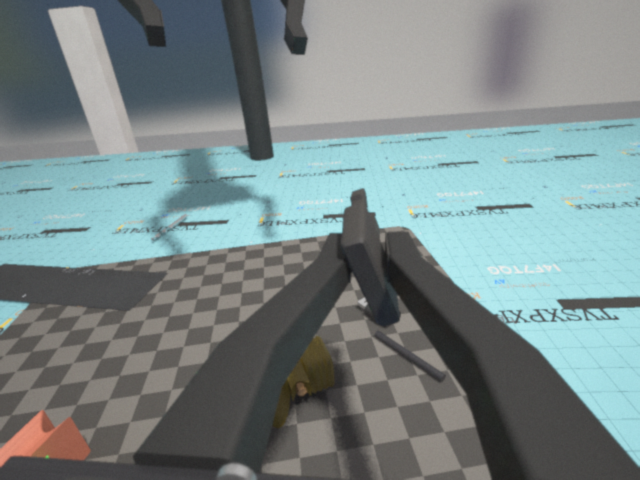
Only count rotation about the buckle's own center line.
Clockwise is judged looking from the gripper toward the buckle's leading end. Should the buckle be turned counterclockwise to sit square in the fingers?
No

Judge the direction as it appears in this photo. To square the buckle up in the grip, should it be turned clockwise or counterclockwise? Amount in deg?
18° clockwise

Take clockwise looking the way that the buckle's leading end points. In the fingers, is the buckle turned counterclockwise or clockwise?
Counterclockwise

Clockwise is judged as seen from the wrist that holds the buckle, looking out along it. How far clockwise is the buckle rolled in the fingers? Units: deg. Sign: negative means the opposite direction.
-18
